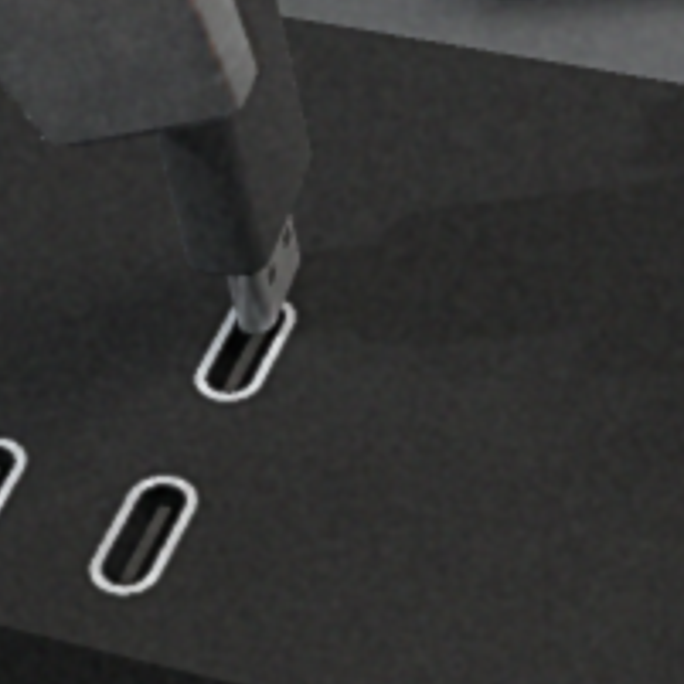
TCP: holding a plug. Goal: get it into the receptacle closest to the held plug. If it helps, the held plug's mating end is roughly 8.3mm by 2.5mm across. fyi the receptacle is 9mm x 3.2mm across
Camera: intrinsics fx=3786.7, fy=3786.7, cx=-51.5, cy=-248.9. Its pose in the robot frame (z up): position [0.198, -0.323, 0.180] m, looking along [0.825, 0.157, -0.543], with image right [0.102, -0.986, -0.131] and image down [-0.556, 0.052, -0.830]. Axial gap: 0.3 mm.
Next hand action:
Swing the plug's back end 5° to the right, pivoting on its tip. Twist it 5° clockwise, as seen from its back end. Shift the plug 2.0 mm to the left and 4.7 mm nearer to the camera. Then slide it straight in.
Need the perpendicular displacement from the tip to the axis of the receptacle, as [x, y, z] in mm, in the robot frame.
[-4.9, 1.5, 0.0]
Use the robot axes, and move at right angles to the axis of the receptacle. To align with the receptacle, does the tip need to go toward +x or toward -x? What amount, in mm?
4.9 mm -x
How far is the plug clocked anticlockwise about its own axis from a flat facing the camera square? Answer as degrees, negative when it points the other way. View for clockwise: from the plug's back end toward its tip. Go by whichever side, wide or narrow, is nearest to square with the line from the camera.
-25
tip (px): (270, 293)
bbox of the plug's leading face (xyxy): [240, 251, 299, 335]
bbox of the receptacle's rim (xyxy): [205, 301, 285, 394]
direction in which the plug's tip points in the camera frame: [0.22, 0.83, 0.52]
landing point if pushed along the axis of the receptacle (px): (270, 296)
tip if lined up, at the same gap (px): (245, 344)
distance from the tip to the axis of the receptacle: 5.1 mm
